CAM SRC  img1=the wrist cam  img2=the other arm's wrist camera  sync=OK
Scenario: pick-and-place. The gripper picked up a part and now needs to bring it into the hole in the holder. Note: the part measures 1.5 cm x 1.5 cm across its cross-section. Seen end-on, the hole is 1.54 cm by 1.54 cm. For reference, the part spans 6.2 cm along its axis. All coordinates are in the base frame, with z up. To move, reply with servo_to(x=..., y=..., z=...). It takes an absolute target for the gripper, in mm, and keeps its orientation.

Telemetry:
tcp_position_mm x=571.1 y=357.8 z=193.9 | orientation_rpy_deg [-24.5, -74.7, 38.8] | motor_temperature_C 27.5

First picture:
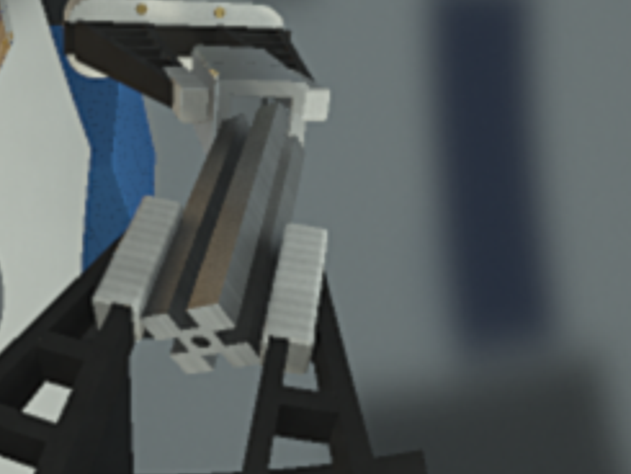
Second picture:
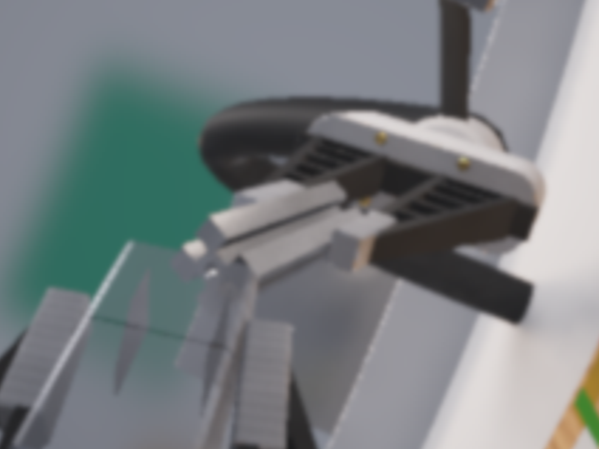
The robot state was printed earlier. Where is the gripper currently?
x=571.1 y=357.8 z=193.9
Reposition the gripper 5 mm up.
servo_to(x=571.1, y=357.8, z=198.9)
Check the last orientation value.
[-24.5, -74.7, 38.8]
